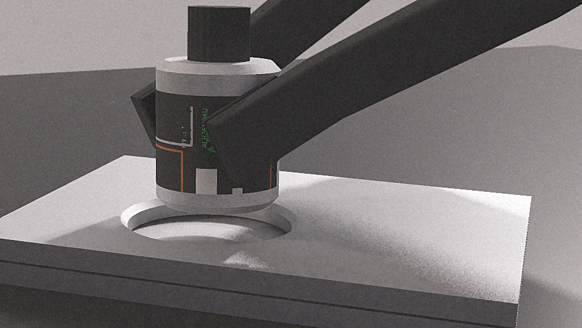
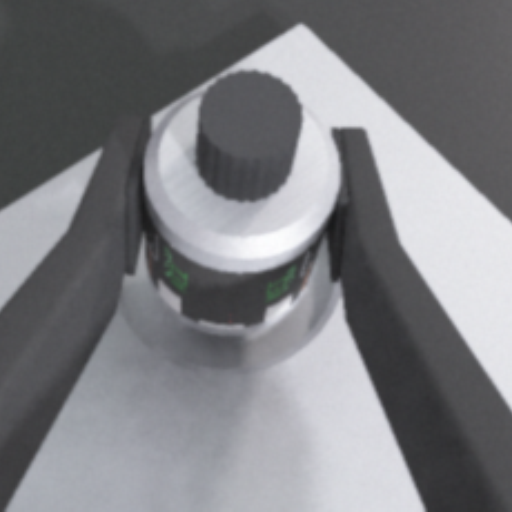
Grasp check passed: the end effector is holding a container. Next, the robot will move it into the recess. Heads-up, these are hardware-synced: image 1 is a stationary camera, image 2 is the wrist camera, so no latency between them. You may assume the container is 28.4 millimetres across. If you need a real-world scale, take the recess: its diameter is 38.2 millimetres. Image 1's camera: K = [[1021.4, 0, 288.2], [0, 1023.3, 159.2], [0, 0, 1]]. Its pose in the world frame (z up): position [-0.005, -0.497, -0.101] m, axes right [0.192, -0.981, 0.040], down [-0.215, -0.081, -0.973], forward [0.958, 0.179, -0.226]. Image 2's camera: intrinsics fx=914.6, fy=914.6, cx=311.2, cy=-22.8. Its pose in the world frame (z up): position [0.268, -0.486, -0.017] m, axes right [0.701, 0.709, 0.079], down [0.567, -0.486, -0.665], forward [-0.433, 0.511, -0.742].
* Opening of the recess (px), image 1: (210, 217)
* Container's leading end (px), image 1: (217, 202)
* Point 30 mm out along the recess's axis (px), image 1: (213, 89)
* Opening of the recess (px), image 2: (229, 253)
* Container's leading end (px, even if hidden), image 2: (229, 255)
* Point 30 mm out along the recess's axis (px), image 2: (232, 165)
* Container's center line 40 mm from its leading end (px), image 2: (248, 132)
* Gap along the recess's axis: 3 mm
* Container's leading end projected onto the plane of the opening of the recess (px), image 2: (229, 264)
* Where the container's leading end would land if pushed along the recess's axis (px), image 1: (217, 216)
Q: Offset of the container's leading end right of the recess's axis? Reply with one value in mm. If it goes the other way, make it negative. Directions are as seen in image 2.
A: 0
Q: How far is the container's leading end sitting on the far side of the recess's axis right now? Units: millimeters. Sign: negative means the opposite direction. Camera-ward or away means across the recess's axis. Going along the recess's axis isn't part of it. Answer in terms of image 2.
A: -2
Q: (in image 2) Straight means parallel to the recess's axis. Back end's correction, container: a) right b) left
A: b
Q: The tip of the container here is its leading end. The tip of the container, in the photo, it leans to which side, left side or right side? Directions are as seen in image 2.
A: left
